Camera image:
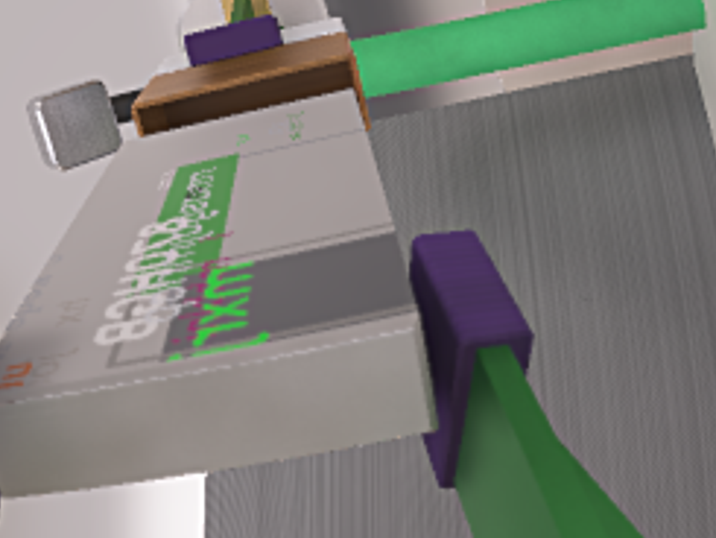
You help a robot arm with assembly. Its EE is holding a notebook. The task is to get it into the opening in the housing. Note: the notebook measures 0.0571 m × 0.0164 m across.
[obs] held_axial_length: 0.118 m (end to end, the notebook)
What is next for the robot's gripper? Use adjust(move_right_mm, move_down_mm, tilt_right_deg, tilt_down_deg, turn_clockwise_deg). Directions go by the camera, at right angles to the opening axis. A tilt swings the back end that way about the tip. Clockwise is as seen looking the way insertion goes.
adjust(0.1, 0.4, 0, 0, 0)
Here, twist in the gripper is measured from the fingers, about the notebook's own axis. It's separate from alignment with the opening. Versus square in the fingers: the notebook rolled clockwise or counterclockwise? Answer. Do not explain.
Counterclockwise
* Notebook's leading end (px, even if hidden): (244, 145)
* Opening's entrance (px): (250, 117)
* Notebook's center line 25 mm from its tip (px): (239, 178)
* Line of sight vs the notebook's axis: 17°
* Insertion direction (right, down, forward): [0.07, -0.33, 0.94]
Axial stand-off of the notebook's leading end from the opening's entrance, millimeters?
Hard to tell from nearly end-on: about 7 to 32 mm. A look from the side would help.
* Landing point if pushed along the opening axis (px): (250, 116)
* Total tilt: 0°
